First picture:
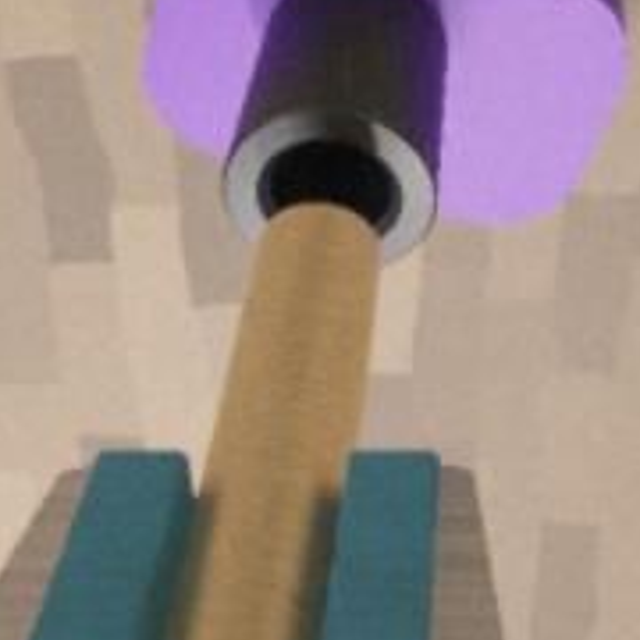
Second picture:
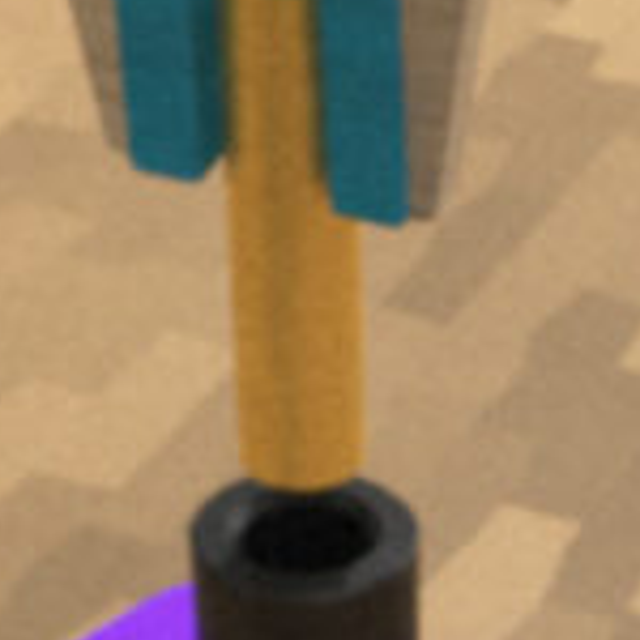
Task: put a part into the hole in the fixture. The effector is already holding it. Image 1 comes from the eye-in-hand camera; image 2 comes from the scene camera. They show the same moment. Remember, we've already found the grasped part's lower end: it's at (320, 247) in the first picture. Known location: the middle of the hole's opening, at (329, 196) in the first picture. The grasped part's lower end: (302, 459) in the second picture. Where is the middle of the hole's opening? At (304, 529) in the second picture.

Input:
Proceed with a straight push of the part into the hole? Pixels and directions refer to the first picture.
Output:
Yes. It's lined up and straight, so push it straight in.
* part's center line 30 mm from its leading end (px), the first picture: (266, 555)
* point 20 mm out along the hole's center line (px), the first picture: (298, 364)
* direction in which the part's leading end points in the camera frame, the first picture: [0.00, -0.53, 0.85]
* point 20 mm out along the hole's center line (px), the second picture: (298, 315)
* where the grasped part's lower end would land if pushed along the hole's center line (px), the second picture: (304, 528)
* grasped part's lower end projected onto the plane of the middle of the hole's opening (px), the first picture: (330, 197)
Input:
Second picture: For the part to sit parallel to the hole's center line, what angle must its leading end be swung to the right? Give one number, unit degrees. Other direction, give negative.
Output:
0
